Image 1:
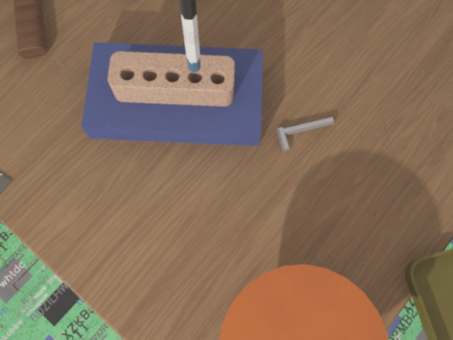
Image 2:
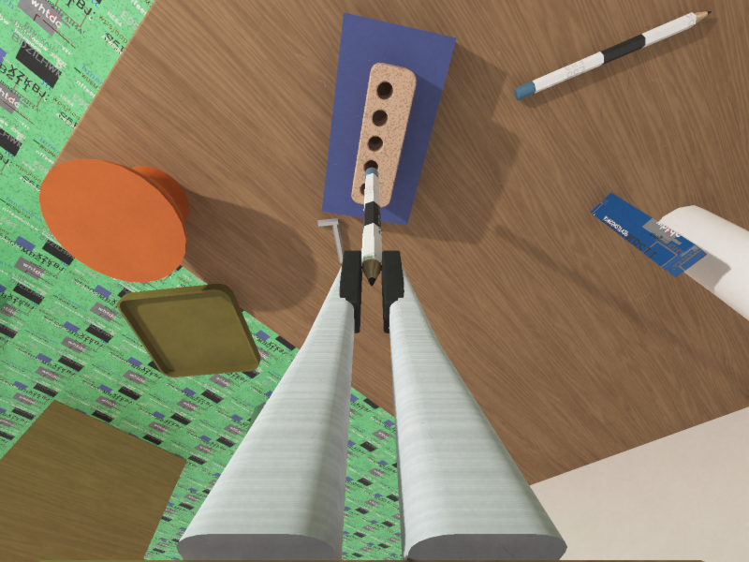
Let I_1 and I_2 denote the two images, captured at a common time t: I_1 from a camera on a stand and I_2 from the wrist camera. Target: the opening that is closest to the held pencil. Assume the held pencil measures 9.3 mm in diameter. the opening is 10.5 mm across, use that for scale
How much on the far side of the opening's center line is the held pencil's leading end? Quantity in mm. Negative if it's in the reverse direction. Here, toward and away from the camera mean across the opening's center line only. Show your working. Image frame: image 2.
Image 2: leading end at (371, 173), opening at (371, 167)
Image 1: leading end at (194, 67), opening at (195, 76)
Let g be the gap along the axis, d the offset away from image 2's camera, and s the offset to the right in image 2
s ≈ 0.4 mm
In image 2 it looks 3.8 mm out along the axis: 0.29 g + 0.96 d = 3.8
In image 1 it looks 6.6 mm out along the axis: 0.49 g + 0.02 d + 0.87 s = 6.6
Solving: g = 12.8 mm, d = 0.1 mm
=> 0.1
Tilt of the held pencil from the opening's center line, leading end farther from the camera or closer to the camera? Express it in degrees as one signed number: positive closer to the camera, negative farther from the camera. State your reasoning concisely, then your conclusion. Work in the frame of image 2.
If it were straight, the held pencil would be seen about 17° from end-on
It's seen about 18° from end-on
Its tail end leans 18 - 17 = 1° farther from the camera, so its leading end points closer to the camera
=> 1
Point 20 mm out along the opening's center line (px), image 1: (193, 62)
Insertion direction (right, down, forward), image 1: [-0.01, 0.30, 0.95]
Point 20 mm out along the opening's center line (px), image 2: (371, 176)
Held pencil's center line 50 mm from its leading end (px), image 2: (371, 201)
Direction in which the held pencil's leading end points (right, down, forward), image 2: [0.00, -0.55, 0.83]
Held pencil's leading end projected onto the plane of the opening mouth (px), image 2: (371, 168)
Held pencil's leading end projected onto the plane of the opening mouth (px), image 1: (195, 75)
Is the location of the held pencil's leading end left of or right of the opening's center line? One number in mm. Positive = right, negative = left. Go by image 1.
0.2
